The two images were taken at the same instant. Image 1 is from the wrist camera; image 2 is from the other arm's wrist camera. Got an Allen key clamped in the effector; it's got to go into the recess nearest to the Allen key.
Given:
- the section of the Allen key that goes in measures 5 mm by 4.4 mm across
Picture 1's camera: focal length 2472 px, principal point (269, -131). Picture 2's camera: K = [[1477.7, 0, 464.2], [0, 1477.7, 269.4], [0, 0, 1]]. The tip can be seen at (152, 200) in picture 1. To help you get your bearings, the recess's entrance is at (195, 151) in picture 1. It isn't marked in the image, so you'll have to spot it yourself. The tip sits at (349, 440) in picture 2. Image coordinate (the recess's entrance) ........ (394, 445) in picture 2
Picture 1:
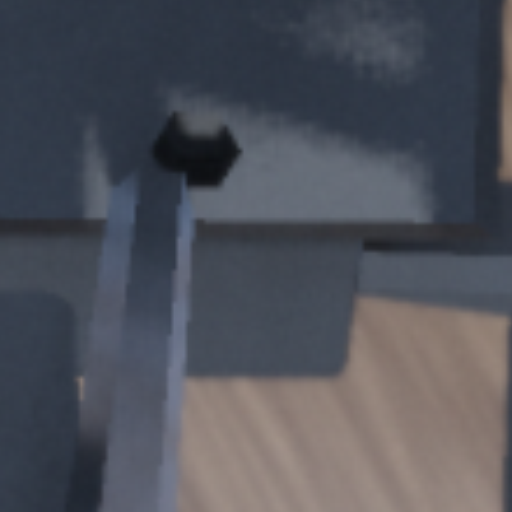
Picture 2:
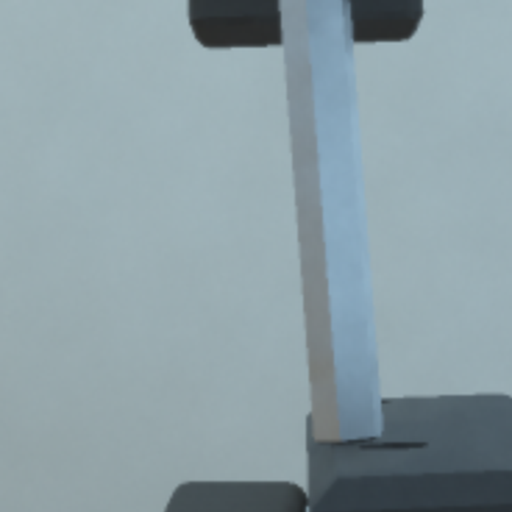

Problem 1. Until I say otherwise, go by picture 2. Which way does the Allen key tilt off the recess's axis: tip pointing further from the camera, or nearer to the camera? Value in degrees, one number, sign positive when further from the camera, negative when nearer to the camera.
1
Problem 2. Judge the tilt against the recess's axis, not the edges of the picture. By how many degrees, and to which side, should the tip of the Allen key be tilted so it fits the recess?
3° to the left
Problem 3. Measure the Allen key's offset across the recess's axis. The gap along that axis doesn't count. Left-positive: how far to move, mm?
-3.1 mm
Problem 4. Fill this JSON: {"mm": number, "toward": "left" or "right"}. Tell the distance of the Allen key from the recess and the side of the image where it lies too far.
{"mm": 3.1, "toward": "left"}
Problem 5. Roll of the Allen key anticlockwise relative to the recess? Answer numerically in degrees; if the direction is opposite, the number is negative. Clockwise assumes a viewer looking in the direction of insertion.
-15
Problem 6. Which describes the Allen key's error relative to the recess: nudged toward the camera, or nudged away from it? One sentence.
It's nudged away from the camera.
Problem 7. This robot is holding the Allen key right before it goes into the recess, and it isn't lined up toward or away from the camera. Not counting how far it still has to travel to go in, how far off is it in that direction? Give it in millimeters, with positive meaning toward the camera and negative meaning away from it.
-2.4 mm
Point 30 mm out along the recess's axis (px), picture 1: (168, 358)
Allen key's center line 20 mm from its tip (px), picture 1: (137, 352)
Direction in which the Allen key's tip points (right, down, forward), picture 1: [-0.01, -0.26, 0.97]
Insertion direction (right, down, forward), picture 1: [0.01, -0.21, 0.98]
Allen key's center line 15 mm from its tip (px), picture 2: (332, 225)
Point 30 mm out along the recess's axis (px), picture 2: (380, 6)
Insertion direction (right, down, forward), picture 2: [0.03, 1.00, -0.02]
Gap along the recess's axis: 0.3 mm
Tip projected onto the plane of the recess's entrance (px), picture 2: (349, 444)
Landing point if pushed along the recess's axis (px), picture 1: (152, 198)
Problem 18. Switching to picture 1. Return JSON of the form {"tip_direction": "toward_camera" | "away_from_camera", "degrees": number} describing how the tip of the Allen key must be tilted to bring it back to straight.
{"tip_direction": "away_from_camera", "degrees": 3}
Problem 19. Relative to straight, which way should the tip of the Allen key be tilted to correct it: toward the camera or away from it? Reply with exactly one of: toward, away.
away
